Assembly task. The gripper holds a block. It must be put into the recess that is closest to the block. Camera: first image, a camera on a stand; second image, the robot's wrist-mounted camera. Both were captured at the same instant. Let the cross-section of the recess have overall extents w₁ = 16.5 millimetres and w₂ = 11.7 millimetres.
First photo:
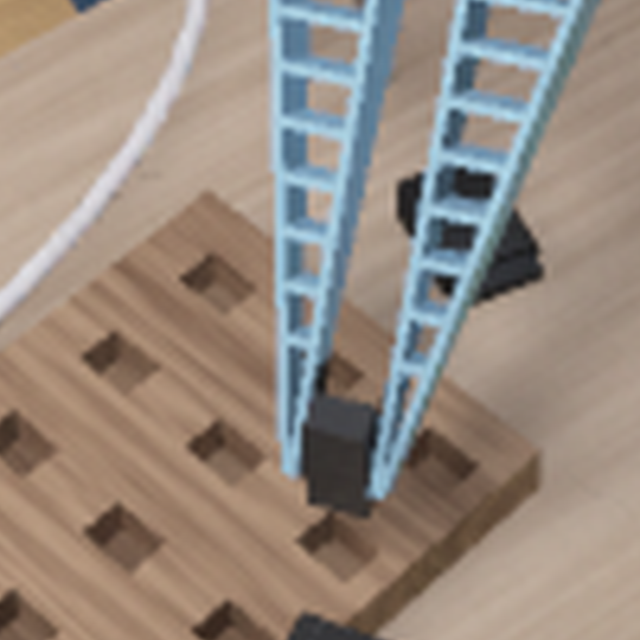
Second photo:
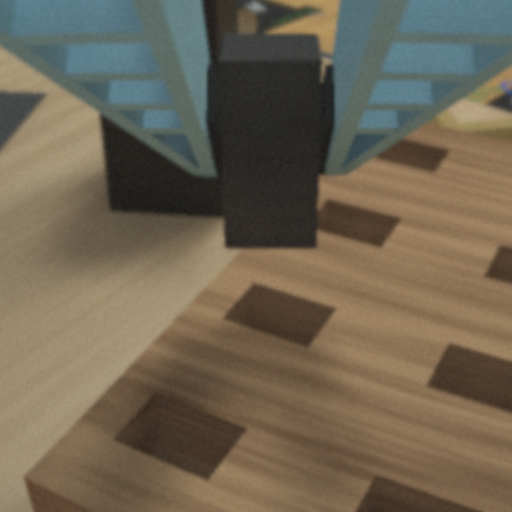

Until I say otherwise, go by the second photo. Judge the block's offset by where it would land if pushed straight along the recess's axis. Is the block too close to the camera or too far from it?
Too close
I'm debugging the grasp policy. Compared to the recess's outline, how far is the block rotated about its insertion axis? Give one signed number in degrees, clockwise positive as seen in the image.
-28°
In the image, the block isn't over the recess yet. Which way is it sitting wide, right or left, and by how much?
Left, 1.6 mm
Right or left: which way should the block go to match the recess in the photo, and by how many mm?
Right, 1.6 mm
